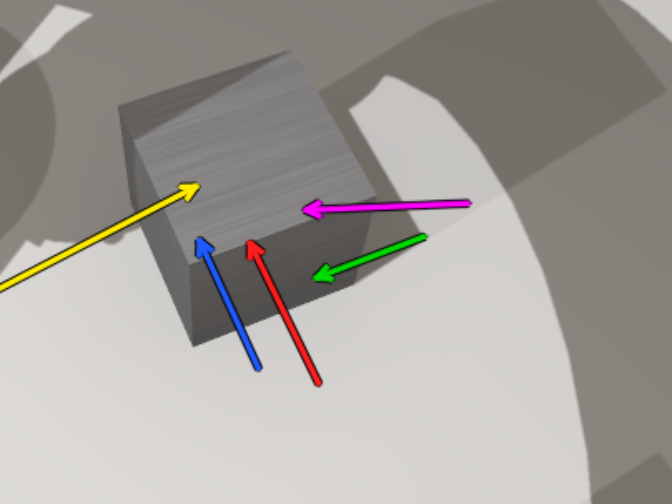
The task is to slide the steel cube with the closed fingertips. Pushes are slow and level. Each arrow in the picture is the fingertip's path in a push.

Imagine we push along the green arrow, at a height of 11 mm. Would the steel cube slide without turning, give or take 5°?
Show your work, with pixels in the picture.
The push goes from (424, 236) to (316, 277).
In the picture, it goes mostly left.
The center of mass is at (242, 199). Projected to the push's height, it's at (241, 222).
The push's line passes below the center of mass.
Pushing left, below the center of mass, turns it clockwise.
Answer: No
